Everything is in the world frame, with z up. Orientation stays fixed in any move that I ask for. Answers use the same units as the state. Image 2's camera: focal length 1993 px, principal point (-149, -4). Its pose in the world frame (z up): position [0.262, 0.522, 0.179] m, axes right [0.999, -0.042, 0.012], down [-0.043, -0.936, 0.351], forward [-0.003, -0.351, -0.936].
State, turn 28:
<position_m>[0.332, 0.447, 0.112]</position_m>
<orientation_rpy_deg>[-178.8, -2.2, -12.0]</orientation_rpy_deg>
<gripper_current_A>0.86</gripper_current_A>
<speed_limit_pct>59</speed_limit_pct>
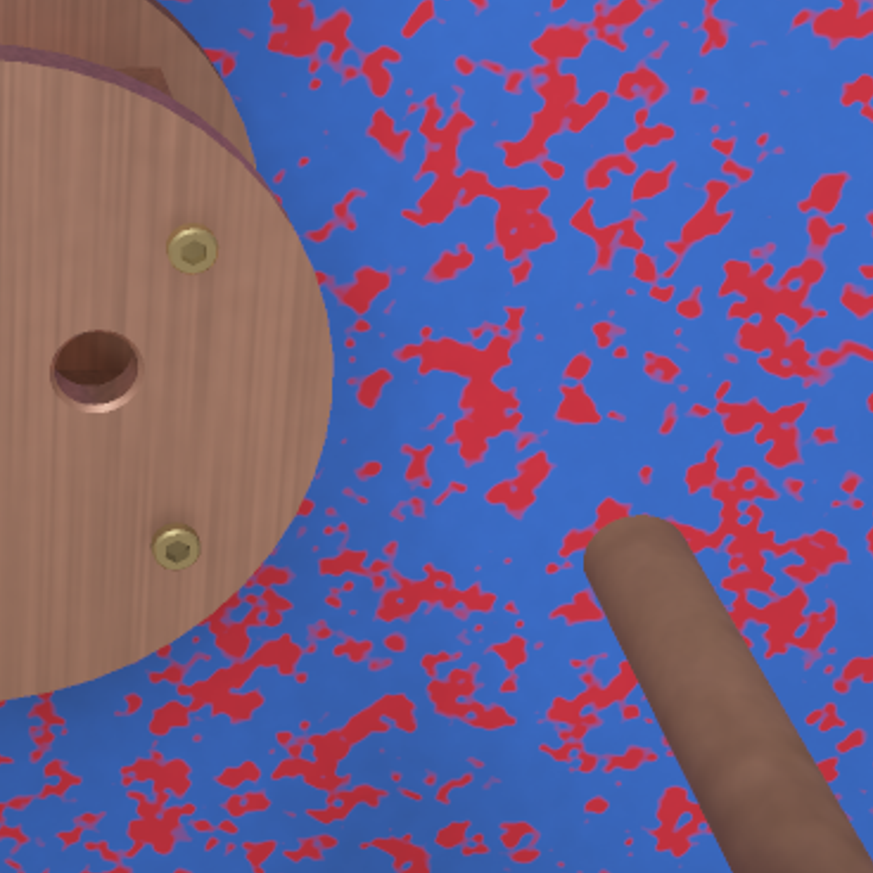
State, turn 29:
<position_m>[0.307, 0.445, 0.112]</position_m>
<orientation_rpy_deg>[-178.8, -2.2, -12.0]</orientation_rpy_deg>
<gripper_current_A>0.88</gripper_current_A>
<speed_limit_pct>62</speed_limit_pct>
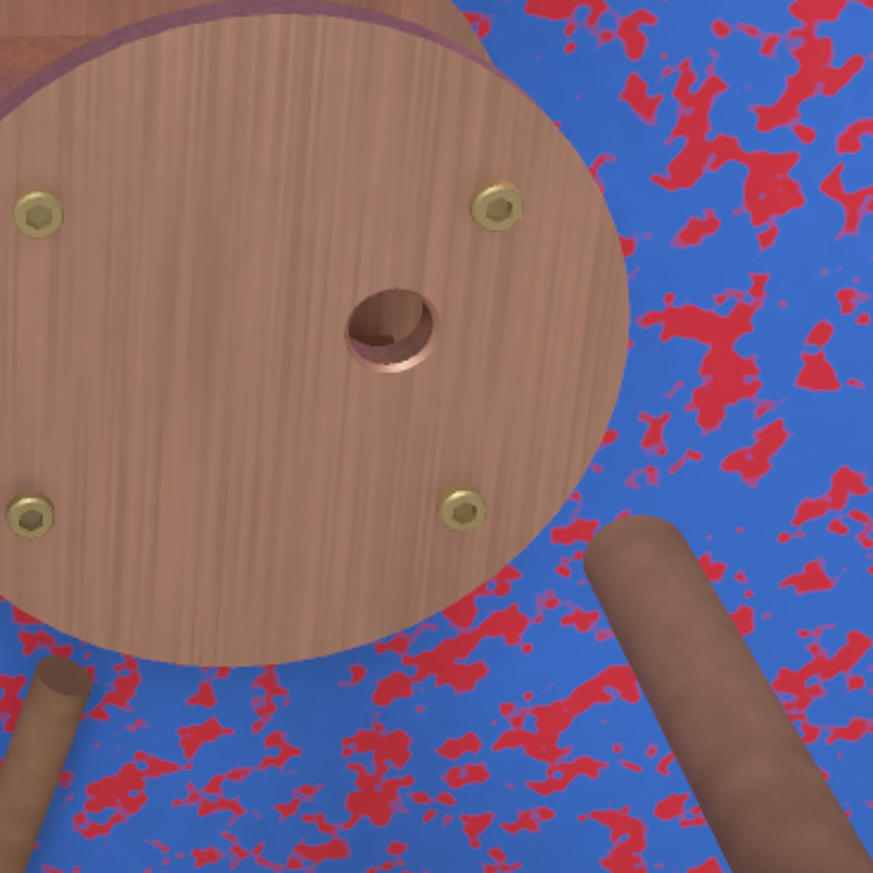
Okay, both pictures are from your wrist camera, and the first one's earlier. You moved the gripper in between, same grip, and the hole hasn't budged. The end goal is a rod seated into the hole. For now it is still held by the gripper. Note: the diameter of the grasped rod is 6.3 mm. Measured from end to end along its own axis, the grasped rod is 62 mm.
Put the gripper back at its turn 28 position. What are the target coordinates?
[0.332, 0.447, 0.112]

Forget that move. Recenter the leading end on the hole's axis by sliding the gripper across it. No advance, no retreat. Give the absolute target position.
[0.304, 0.436, 0.112]

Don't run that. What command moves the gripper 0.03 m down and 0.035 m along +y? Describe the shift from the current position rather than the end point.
[0.000, 0.035, -0.030]
